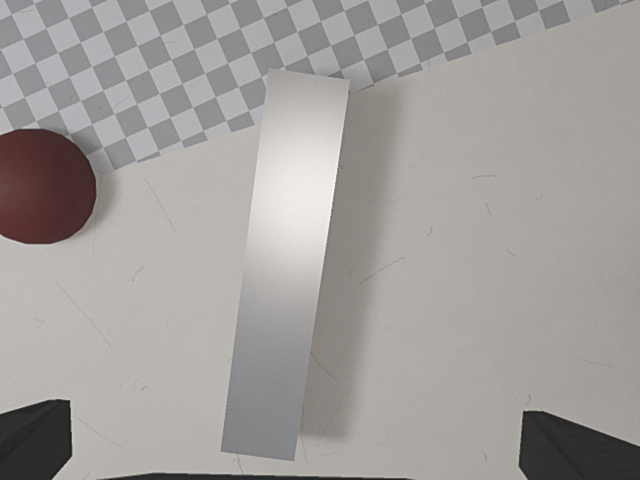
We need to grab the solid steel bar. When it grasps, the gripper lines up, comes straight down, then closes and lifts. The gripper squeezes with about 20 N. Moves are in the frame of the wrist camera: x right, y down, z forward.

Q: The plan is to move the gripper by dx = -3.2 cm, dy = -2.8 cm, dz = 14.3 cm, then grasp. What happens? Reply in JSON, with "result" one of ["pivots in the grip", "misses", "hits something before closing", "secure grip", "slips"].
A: {"result": "secure grip"}

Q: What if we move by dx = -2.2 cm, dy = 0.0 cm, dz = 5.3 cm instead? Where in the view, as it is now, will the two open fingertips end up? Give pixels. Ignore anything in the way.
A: [85, 366] and [388, 374]

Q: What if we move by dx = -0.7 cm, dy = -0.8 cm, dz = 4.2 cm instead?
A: [117, 350] and [442, 358]
